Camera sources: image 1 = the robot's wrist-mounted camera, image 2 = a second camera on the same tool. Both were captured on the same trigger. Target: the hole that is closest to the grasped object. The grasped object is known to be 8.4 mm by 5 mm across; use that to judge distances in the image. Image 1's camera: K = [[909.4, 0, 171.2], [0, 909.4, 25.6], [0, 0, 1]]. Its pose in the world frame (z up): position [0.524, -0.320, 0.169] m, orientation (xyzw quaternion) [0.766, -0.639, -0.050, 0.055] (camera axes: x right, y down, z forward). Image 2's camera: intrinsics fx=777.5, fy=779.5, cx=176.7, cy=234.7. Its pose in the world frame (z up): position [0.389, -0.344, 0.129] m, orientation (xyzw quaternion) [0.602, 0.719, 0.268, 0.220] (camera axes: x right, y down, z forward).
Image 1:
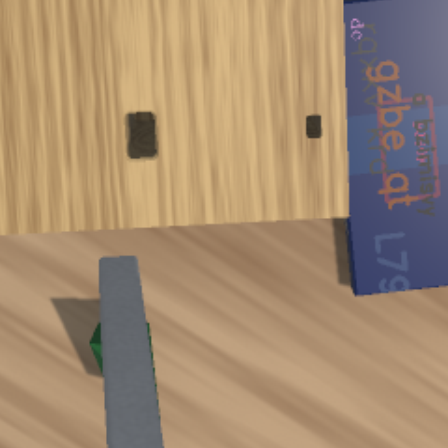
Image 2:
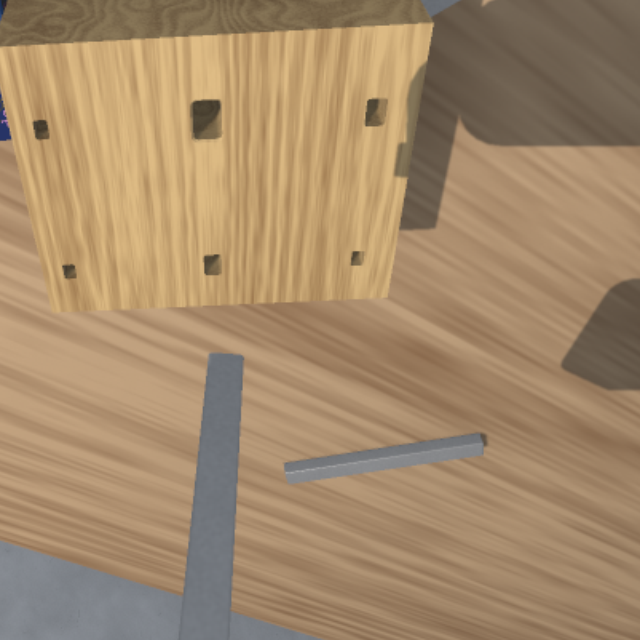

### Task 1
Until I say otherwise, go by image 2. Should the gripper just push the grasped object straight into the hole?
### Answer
Not yet. Swing the grasped object's rear end 5.9° right and 6.9° farther from the camera, pivoting on its tip. Roll it 3.3° counterclockwise, as seen from its rear end. Shift the grasped object 0.9 mm farther from the camera. Then push it straight in.

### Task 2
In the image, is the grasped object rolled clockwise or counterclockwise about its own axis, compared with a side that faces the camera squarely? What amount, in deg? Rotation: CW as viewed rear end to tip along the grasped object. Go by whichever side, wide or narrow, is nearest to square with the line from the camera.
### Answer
1.0° counterclockwise
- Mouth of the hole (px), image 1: (140, 135)
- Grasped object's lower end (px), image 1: (118, 285)
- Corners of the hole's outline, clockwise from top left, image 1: (123, 113), (153, 112), (156, 158), (126, 159)
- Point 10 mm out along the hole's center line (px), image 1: (138, 149)
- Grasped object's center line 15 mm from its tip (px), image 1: (125, 355)
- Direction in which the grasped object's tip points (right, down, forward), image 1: [-0.11, -0.26, 0.96]
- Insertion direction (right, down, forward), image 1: [0.01, -0.15, 0.99]
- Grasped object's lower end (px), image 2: (225, 374)
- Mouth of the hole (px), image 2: (207, 121)
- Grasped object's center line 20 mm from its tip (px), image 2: (216, 490)
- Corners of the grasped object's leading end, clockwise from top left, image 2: (208, 351), (244, 353), (241, 396), (207, 394)
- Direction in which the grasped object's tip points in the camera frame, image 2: [0.11, -0.56, 0.82]
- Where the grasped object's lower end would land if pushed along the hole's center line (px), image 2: (207, 117)
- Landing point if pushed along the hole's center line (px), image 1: (140, 140)

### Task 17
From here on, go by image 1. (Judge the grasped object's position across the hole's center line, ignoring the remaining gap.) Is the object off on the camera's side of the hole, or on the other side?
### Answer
the other side

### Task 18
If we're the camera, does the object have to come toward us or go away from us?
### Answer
toward us
